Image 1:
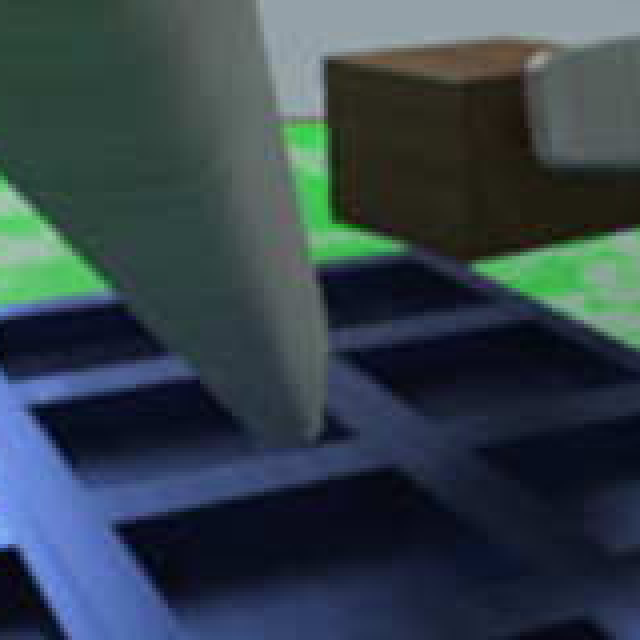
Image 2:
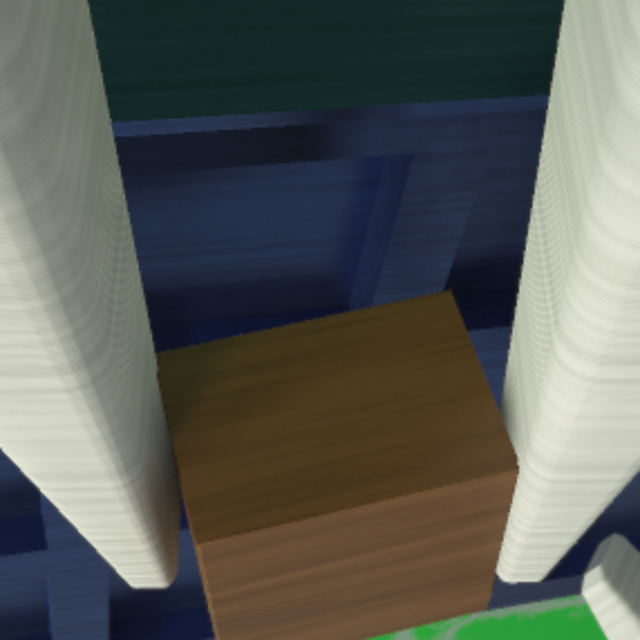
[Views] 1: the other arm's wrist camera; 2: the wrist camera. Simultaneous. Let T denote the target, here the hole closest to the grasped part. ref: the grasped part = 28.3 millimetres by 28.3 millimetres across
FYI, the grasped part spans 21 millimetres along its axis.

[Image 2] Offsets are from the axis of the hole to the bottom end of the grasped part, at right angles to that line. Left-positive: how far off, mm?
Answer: -1 mm
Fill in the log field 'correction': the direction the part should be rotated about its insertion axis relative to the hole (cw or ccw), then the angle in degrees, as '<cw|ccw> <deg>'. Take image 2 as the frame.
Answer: cw 10
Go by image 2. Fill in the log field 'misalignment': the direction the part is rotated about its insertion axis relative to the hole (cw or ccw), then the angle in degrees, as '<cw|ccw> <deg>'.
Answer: ccw 10
